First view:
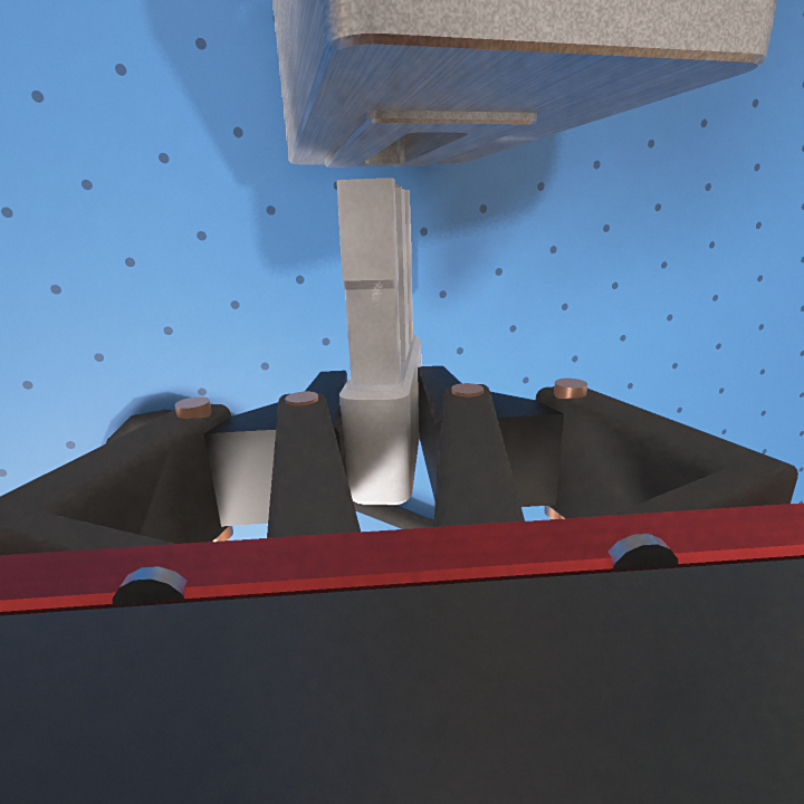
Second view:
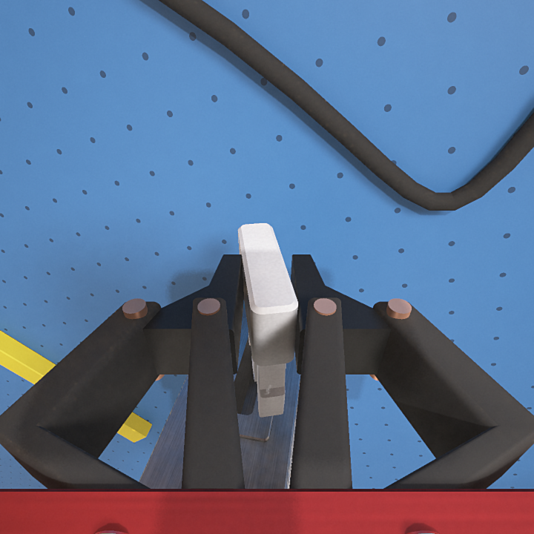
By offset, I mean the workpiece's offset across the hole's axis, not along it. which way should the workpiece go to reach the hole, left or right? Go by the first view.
right
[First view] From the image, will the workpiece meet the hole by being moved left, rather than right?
No
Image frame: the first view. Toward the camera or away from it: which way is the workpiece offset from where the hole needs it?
Toward
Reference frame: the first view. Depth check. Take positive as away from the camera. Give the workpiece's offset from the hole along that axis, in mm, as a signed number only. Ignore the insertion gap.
-6.5
